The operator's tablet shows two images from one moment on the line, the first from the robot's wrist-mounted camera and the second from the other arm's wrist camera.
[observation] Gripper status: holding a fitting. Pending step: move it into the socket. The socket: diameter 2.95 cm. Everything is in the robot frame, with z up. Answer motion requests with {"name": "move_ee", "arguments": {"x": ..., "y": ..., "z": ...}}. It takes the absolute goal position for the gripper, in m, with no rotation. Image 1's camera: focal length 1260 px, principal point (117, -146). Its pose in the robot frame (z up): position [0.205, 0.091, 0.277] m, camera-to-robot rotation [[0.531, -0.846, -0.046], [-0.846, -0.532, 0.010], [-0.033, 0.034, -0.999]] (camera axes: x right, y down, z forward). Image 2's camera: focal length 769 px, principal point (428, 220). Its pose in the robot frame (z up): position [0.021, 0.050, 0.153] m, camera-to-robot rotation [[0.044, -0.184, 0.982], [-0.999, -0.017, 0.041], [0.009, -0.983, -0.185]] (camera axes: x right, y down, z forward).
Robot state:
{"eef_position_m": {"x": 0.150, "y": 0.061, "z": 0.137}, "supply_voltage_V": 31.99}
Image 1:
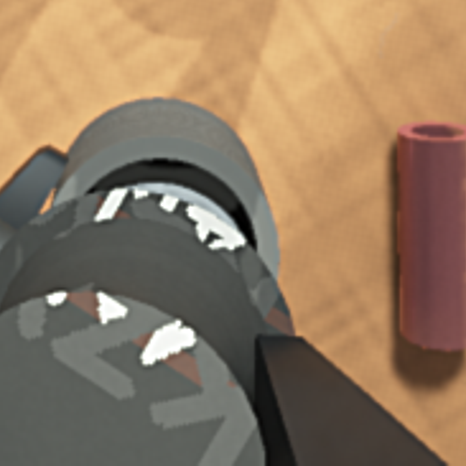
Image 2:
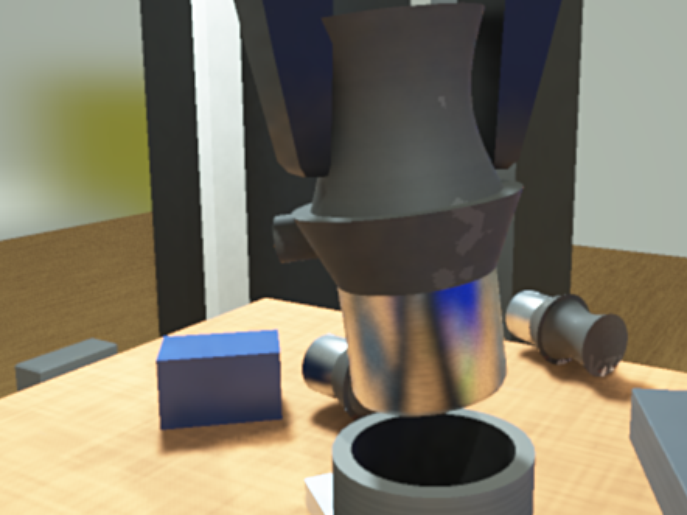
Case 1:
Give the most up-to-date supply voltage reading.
31.99 V
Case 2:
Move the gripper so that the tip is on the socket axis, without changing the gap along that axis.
{"name": "move_ee", "arguments": {"x": 0.150, "y": 0.060, "z": 0.137}}
